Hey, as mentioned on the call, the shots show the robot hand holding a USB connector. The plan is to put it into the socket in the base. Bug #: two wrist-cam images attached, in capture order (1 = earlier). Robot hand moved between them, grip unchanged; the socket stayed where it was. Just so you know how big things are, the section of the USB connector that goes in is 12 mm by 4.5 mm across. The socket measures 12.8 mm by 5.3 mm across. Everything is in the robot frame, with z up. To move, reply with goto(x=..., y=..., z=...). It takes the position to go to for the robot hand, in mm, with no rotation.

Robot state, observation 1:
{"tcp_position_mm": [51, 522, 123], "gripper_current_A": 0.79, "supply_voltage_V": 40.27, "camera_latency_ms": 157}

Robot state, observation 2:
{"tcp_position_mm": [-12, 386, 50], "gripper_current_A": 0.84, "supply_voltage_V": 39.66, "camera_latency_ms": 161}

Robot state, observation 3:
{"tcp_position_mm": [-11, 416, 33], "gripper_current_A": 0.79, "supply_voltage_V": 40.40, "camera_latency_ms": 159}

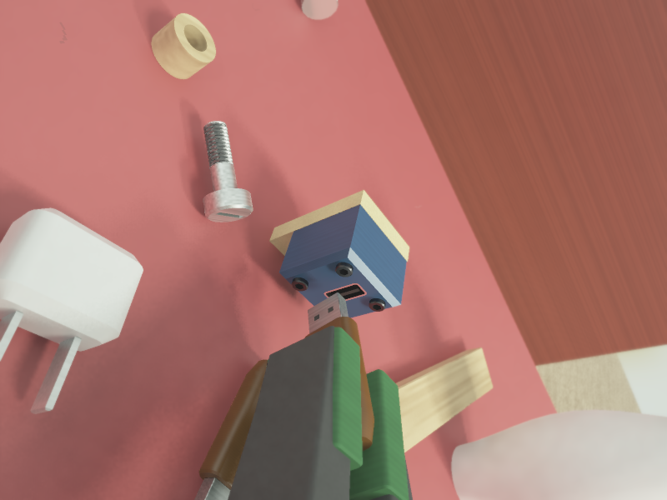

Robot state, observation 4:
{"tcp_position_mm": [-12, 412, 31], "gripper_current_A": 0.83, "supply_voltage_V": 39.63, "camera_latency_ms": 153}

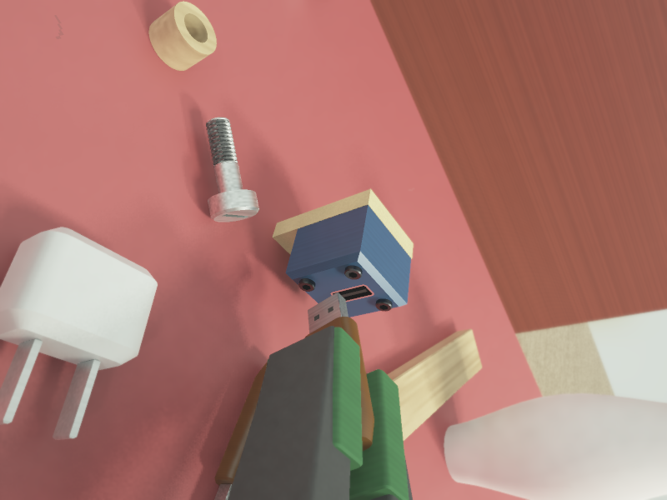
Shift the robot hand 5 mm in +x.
goto(x=-7, y=412, z=31)
